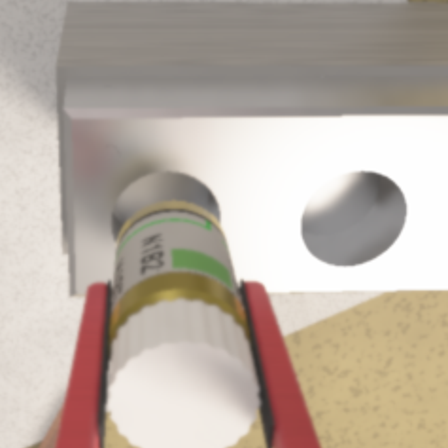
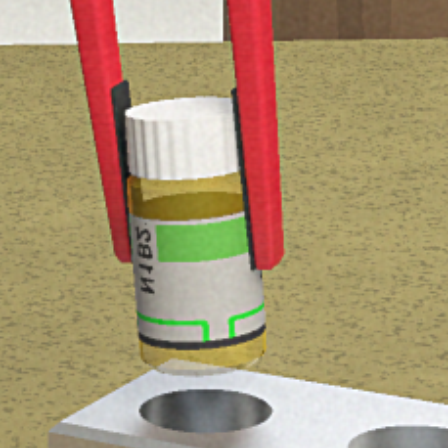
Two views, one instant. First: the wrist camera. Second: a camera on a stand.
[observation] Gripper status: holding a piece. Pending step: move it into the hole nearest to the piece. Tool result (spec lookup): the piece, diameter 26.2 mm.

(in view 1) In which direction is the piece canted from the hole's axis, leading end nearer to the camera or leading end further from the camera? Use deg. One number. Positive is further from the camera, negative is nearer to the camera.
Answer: 1
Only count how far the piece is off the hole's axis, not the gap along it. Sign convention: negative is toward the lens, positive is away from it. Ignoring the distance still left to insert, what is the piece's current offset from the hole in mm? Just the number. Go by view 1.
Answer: 1
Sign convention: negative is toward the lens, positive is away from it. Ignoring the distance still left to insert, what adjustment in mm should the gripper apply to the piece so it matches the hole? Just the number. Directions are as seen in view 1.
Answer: -1
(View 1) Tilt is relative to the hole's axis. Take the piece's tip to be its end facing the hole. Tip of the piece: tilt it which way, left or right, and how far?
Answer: 4° to the left
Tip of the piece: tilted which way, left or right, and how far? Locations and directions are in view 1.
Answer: 4° to the right
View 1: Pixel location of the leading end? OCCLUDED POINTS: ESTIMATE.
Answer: (171, 247)
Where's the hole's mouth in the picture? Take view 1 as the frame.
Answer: (166, 222)
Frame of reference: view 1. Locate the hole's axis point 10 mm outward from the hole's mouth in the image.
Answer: (170, 241)
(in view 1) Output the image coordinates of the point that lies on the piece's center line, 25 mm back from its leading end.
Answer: (176, 307)
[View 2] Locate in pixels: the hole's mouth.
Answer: (205, 410)
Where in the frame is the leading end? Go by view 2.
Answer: (203, 360)
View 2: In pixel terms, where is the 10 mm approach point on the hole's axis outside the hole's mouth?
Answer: (205, 364)
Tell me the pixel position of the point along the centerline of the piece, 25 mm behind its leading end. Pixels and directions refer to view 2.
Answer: (195, 243)
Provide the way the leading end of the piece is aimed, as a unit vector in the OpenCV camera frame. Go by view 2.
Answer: [0.09, 0.97, 0.23]
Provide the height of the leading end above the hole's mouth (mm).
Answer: 11
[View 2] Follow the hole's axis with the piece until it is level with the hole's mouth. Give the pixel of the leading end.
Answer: (204, 411)
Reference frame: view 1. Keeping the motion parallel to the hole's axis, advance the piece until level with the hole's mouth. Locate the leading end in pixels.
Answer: (166, 226)
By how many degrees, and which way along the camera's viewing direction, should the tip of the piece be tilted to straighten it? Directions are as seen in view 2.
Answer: 2° away from the camera
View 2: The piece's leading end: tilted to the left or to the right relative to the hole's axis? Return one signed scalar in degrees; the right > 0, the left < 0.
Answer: 4
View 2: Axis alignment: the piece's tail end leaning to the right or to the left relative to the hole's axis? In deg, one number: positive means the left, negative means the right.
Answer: 4
